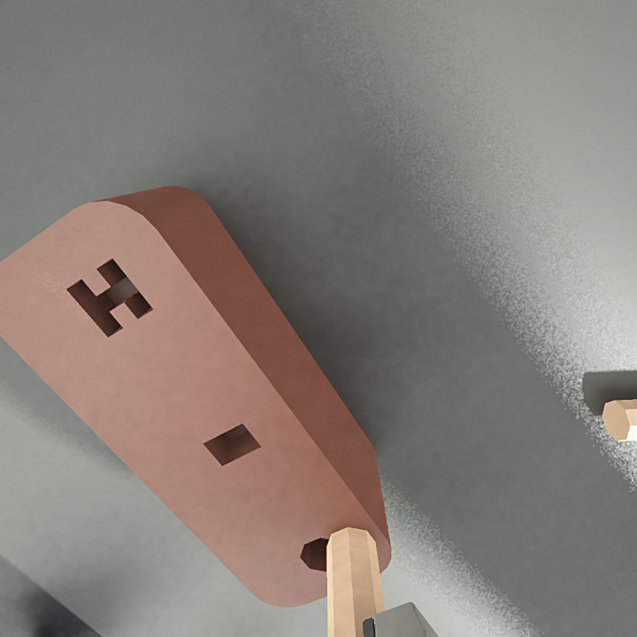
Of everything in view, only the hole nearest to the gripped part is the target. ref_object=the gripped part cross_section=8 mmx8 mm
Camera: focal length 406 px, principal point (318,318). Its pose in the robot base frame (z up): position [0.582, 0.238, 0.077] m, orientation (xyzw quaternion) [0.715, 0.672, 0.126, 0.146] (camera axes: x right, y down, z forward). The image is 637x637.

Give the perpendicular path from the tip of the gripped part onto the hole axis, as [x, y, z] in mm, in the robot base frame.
[2.8, -4.9, 0.0]

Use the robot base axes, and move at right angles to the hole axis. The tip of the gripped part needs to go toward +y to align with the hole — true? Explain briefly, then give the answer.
Move to the right ≈ -4.9 mm, along [0.02, 1.00, 0.00]
Move further from the camera ≈ 2.9 mm, along [1.00, -0.02, 0.00]
y: -4.9 × 1.0 + 2.9 × -0.02 = -5.0 mm
Final answer: no

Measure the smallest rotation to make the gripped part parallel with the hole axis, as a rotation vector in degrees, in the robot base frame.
[0, -1, 0]

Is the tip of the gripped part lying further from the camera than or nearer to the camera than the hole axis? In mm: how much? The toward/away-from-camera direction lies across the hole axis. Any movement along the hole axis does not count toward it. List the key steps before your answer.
Tip at (351,544), hole at (324,555)
Gap along the axis ≈ 0.2 mm
Pushed straight in, it lands at (350,543)
Its miss has a component of 11.5 px nearer to the camera
Scale that way ≈ 3.97 px/mm
Offset = 11.5 / 3.97 = 2.9 mm
Final answer: 2.9 mm nearer

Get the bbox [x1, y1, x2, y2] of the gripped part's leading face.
[327, 527, 374, 560]

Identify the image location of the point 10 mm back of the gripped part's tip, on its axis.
(355,603)

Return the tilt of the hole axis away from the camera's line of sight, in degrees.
52

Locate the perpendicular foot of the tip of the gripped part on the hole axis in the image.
(324,556)

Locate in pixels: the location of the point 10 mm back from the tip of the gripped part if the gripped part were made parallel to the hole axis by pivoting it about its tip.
(354,602)

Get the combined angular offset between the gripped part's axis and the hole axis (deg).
1
